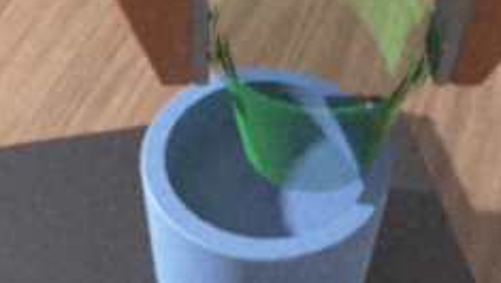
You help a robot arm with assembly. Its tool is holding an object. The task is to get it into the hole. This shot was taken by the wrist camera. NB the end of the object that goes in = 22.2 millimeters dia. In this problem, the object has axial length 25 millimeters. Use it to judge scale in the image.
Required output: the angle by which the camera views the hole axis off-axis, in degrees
39.8°
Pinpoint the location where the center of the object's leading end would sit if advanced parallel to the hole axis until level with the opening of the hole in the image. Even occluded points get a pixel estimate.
(310,141)
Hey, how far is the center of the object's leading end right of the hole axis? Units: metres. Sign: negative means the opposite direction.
+0.0072
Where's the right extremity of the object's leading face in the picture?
(376,145)
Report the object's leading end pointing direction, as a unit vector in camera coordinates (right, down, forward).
[0.02, 0.58, 0.82]
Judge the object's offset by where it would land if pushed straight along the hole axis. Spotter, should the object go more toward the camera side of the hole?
Yes
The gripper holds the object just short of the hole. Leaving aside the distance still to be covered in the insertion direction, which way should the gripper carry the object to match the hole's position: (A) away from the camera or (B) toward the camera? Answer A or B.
B
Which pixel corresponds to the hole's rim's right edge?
(369,163)
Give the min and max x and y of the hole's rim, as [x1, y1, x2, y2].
[163, 80, 368, 239]
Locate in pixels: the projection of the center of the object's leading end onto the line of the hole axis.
(266,152)
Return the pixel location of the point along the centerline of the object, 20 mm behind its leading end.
(319,52)
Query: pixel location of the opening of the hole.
(266,154)
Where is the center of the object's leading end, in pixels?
(310,140)
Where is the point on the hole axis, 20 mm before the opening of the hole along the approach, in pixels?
(271,67)
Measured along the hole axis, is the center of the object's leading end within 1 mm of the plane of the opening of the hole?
Yes
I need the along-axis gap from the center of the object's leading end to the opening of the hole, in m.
0.0004 m
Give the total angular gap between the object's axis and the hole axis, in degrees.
1.1°
